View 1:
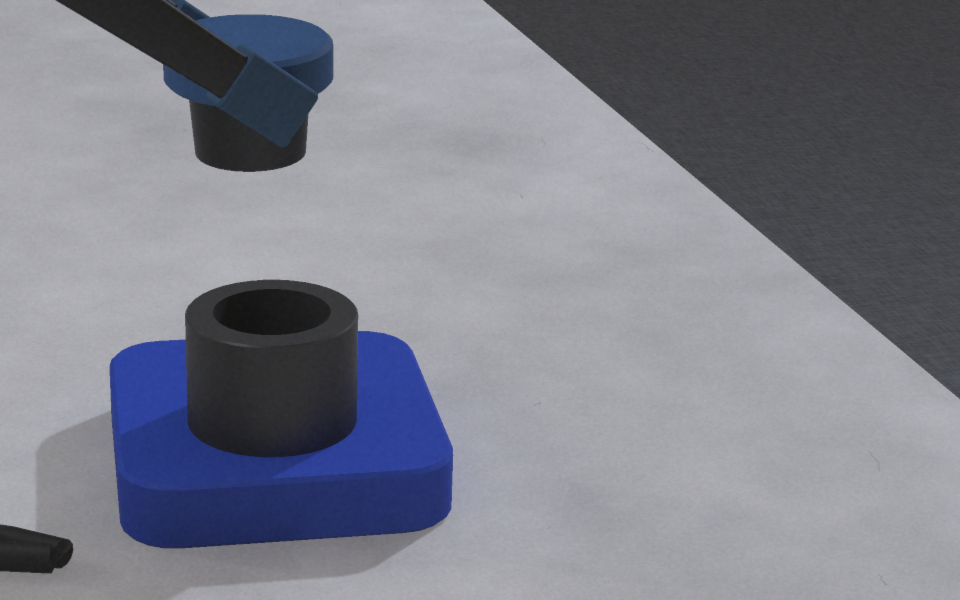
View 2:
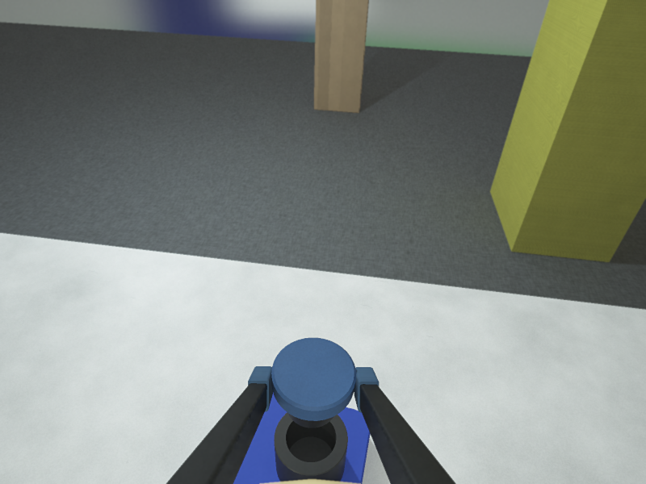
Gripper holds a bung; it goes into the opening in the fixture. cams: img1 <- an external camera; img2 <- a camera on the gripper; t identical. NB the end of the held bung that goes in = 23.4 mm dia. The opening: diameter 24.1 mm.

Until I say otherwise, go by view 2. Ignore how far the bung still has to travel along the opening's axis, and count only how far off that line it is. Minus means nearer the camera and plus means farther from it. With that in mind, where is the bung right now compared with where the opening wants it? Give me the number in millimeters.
-4.2 mm
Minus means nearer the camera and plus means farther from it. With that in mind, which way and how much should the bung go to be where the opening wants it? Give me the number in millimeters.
+4.2 mm
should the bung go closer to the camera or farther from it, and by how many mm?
farther from the camera, 4.2 mm
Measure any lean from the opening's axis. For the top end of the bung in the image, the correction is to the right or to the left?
left
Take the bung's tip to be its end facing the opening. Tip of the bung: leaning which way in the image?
Left
